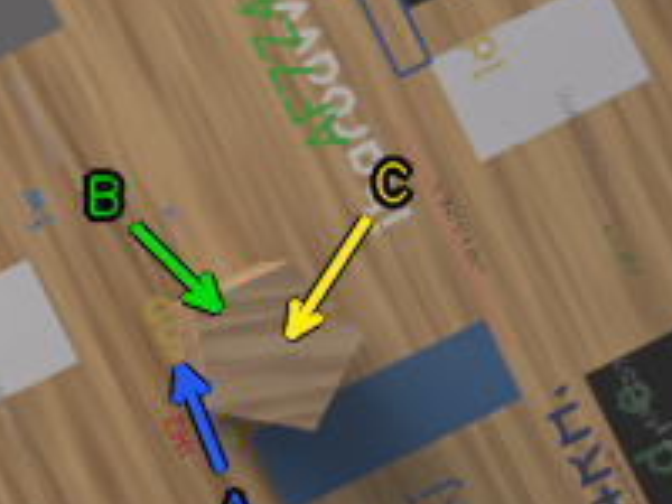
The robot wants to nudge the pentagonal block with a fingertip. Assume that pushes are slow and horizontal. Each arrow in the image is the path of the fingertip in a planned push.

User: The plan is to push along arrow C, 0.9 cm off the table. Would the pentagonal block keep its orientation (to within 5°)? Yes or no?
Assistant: No

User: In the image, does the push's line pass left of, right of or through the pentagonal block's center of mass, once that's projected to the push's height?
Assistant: Right of it

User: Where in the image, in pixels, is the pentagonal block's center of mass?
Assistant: (259, 346)

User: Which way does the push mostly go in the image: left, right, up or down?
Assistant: down

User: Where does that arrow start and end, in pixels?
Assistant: From (365, 220) to (291, 333)
